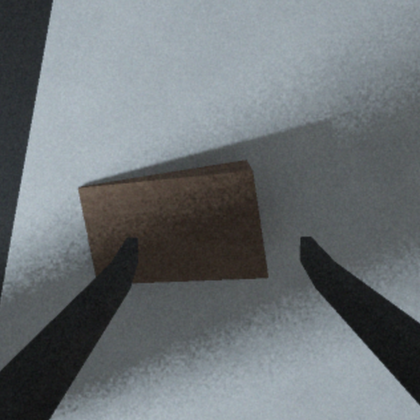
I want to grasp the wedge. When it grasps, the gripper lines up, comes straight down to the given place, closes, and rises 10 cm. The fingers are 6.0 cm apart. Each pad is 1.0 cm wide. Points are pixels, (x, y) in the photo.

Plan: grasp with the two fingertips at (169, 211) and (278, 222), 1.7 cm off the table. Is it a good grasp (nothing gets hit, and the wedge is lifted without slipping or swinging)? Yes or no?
No
